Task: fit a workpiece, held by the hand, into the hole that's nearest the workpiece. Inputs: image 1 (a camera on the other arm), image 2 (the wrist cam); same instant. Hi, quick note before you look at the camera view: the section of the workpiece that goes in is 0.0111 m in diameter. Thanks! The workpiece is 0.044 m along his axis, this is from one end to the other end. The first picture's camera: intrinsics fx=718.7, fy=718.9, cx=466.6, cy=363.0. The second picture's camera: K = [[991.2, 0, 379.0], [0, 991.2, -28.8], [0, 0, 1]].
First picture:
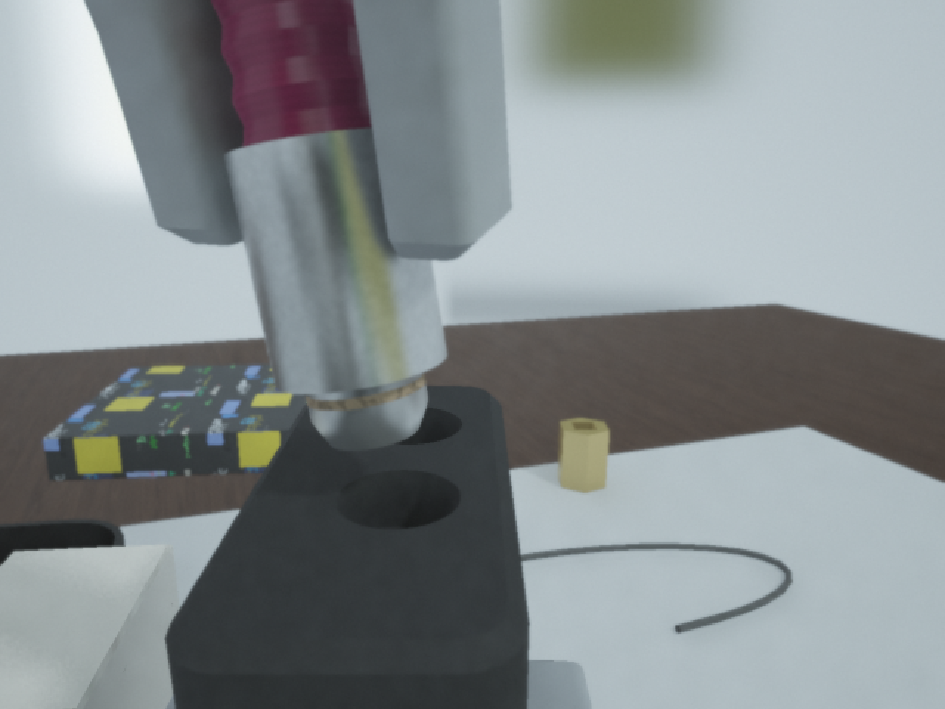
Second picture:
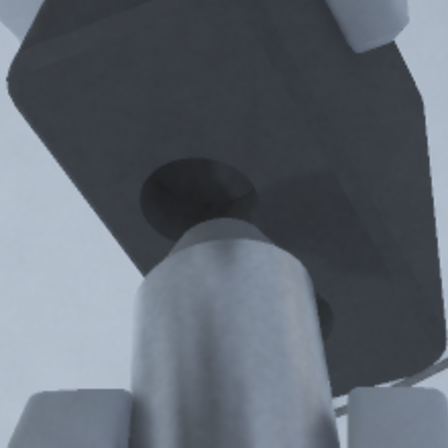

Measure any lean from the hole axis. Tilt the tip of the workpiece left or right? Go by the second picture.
Right

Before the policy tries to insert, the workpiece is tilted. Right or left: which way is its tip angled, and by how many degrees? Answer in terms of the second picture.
Left, 9 degrees

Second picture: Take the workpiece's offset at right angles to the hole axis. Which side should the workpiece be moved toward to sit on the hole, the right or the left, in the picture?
left

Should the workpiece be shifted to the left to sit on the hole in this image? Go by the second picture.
Yes

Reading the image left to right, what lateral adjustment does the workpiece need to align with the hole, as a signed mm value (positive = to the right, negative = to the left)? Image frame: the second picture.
-3 mm
